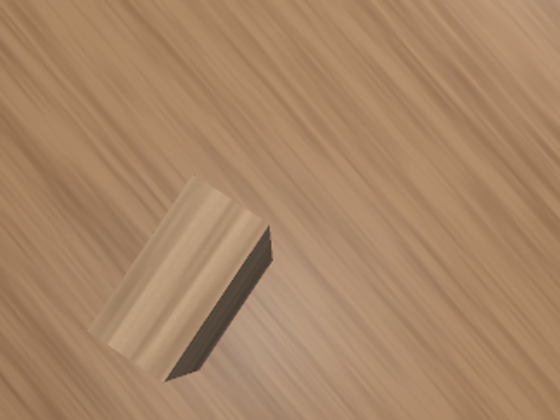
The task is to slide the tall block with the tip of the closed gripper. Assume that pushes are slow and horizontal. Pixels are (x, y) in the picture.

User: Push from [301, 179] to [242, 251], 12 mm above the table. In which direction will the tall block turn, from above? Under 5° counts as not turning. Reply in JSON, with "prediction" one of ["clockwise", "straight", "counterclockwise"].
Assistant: {"prediction": "straight"}

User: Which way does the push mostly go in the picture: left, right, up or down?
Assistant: down
